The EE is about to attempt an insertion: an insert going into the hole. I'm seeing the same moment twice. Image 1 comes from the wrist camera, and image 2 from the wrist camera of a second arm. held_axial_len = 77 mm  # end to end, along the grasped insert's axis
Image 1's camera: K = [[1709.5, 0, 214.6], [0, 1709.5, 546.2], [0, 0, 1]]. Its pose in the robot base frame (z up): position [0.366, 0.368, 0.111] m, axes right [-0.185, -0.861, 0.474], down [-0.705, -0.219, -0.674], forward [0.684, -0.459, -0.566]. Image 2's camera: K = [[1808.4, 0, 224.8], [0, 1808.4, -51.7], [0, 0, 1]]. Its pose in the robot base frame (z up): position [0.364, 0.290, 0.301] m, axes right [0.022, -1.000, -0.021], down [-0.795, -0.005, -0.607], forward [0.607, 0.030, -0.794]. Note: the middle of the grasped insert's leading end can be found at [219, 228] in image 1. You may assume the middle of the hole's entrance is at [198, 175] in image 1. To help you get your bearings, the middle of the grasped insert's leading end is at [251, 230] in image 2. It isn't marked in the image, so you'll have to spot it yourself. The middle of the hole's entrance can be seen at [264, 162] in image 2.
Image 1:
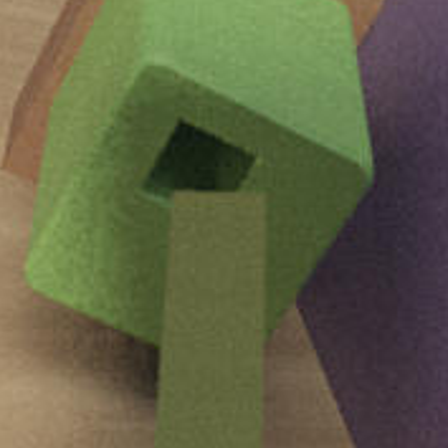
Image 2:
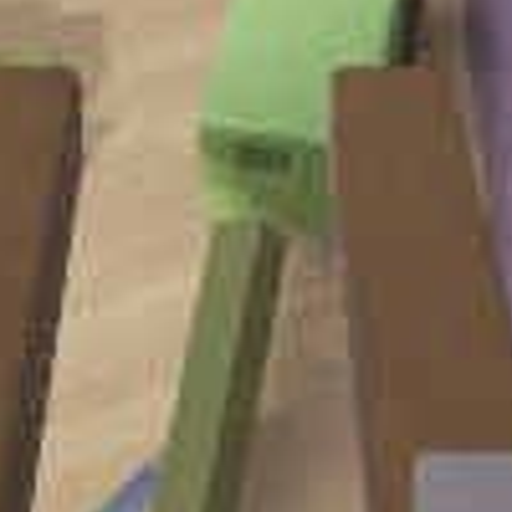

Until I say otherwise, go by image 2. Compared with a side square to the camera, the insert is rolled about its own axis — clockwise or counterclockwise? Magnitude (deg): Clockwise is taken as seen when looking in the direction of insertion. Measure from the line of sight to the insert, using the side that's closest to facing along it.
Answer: Can't tell exactly from this view: probably between 15° counterclockwise and 58° counterclockwise. A closer look or another angle would help.
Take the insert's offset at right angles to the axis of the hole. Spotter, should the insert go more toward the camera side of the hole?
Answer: No
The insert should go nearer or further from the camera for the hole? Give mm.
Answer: Further, 3 mm.
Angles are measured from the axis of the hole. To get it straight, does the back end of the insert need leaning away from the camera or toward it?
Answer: Toward the camera
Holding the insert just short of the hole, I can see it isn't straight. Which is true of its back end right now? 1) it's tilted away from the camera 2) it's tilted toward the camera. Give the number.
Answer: 1
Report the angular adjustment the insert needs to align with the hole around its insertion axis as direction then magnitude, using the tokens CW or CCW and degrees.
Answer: CW 28
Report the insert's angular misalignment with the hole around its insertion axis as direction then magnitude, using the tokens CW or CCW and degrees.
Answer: CCW 28
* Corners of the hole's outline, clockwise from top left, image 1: [180, 120], [258, 158], [216, 227], [140, 191]
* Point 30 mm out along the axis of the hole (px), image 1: [196, 324]
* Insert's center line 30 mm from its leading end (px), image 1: [210, 431]
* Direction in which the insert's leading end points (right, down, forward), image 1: [0.03, -0.73, 0.68]
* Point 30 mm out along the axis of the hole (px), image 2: [223, 318]
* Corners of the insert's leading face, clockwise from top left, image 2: [213, 219], [261, 217], [289, 240], [241, 242]
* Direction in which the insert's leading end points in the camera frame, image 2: [0.19, -0.85, 0.49]
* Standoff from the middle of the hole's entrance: 15 mm
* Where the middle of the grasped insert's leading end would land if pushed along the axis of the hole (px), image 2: [270, 155]
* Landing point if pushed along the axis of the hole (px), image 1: [219, 161]
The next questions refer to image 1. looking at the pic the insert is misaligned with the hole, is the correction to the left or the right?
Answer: to the left
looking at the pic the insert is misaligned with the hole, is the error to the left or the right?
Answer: to the right
